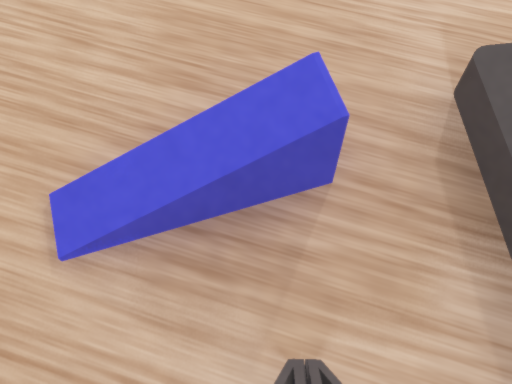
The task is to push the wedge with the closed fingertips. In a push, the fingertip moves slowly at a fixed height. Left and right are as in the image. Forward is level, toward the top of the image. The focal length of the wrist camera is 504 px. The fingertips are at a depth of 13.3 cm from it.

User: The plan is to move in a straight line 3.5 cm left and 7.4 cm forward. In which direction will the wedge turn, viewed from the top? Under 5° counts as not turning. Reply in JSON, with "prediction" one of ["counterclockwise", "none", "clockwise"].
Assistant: {"prediction": "clockwise"}

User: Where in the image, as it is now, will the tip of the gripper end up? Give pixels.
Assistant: (189, 135)

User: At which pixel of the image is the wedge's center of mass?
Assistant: (227, 159)

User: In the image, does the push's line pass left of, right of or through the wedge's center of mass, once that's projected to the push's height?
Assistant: Left of it
